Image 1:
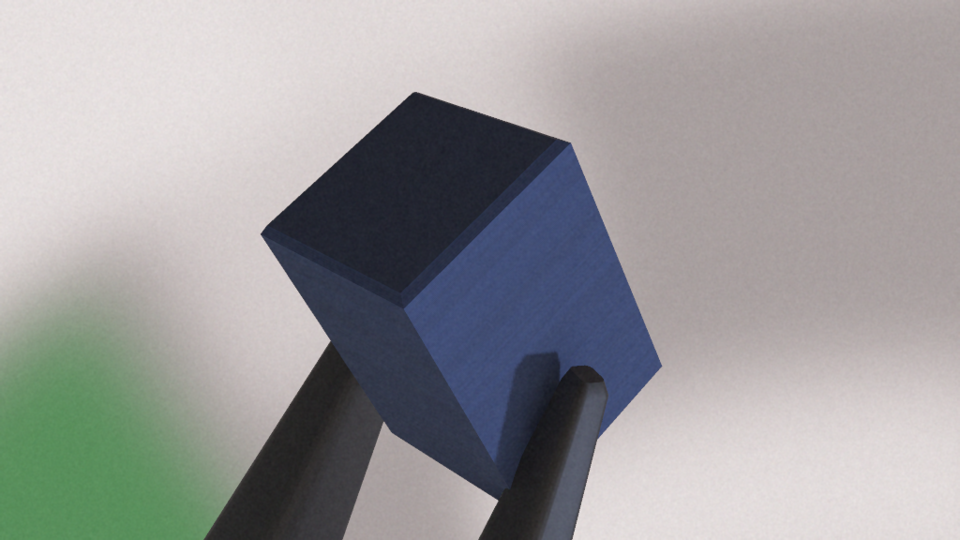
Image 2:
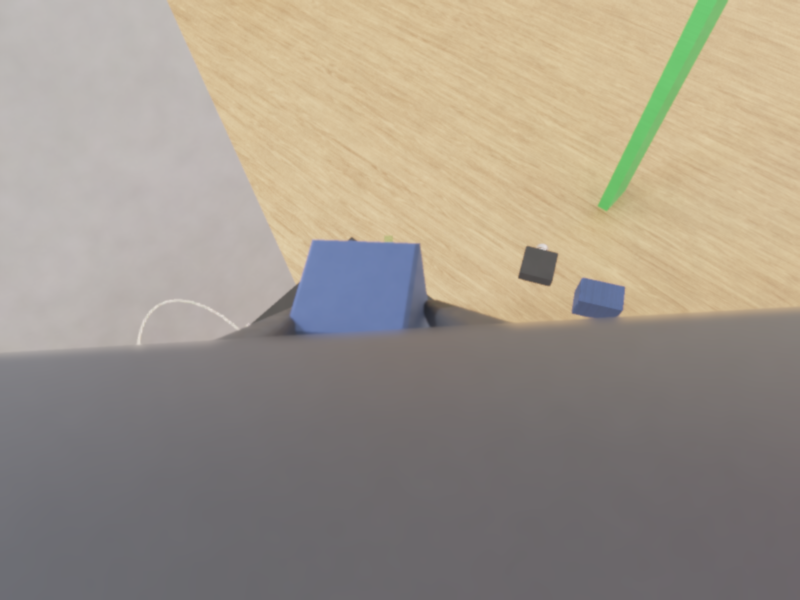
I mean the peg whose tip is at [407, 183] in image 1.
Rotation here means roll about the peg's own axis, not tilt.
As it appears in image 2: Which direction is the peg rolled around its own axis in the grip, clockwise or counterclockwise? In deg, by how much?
Clockwise, 13°
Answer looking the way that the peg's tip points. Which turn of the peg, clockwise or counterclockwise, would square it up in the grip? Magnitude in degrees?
Counterclockwise, 13°
